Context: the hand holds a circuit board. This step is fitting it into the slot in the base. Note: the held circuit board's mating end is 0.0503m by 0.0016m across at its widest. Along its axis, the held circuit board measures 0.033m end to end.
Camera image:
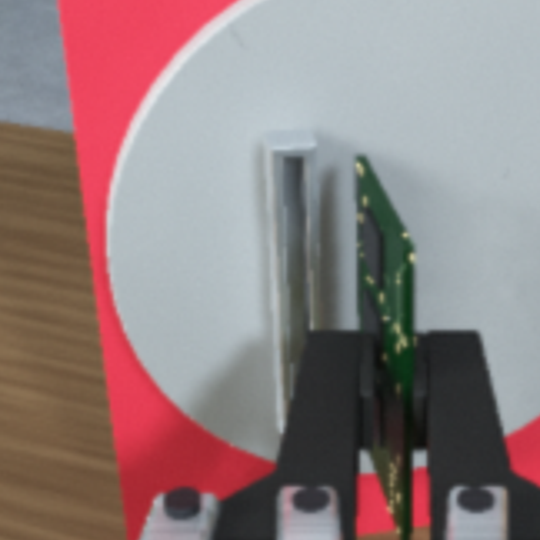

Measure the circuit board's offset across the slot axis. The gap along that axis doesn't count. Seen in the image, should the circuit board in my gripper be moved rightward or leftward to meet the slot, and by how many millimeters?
Leftward, 9.9 mm
